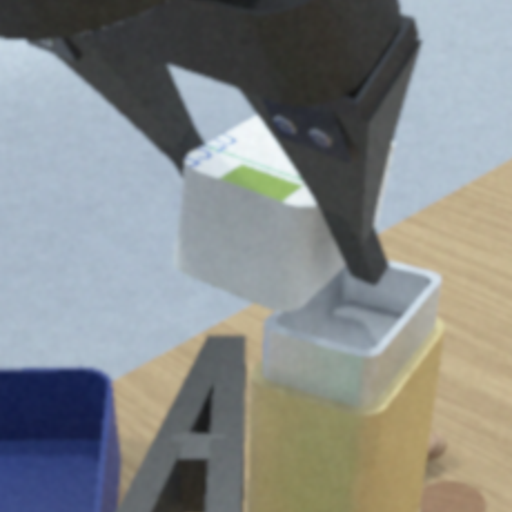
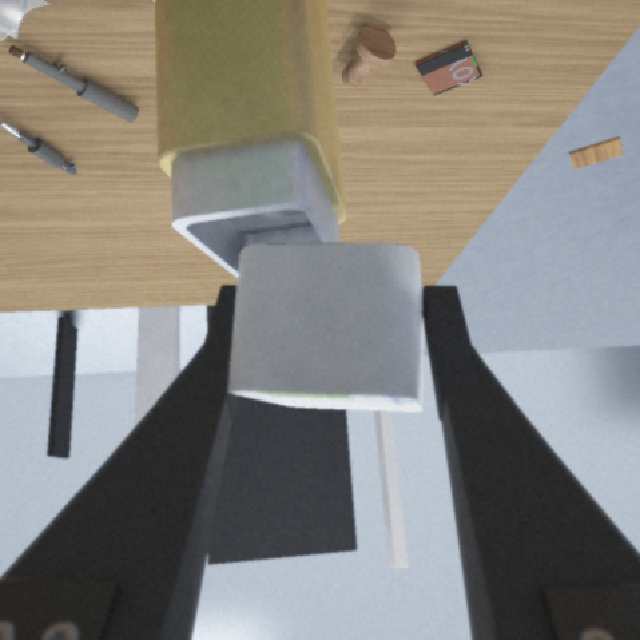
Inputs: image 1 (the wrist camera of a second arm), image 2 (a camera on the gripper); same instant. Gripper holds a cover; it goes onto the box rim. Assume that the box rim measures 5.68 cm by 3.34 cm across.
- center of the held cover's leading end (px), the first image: [279, 246]
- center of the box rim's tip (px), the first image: [357, 299]
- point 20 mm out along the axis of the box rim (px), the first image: [362, 234]
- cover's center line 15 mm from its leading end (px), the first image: [288, 198]
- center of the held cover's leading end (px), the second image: [345, 282]
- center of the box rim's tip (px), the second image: [269, 248]
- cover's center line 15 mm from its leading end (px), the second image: [342, 342]
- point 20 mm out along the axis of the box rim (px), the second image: [273, 320]
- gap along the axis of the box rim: 14 mm
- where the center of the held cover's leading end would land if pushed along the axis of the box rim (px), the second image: [340, 228]
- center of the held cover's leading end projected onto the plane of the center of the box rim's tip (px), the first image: [277, 293]

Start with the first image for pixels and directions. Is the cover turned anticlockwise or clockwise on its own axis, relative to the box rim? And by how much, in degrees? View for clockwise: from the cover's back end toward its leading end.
1 deg anticlockwise

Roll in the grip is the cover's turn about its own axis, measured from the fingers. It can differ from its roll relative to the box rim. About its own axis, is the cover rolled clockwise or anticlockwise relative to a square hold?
anticlockwise

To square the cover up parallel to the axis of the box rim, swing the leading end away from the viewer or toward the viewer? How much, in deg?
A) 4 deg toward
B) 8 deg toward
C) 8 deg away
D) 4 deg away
A

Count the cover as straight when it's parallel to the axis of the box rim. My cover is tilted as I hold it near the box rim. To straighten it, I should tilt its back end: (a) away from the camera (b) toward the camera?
a

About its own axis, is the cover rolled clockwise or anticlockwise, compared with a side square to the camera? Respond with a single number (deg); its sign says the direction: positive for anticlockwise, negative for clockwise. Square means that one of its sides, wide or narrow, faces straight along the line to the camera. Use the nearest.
-22

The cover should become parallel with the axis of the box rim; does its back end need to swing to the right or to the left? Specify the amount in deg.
7 deg left

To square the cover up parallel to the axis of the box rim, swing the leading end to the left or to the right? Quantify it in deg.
7 deg right

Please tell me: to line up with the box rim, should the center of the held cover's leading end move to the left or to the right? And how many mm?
23 mm right

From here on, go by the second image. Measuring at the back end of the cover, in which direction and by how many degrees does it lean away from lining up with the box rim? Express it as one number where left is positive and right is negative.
+8°

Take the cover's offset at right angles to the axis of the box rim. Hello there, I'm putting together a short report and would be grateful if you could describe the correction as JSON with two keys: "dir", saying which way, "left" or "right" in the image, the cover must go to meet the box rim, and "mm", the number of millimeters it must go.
{"dir": "left", "mm": 19}

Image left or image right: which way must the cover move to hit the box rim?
Image left
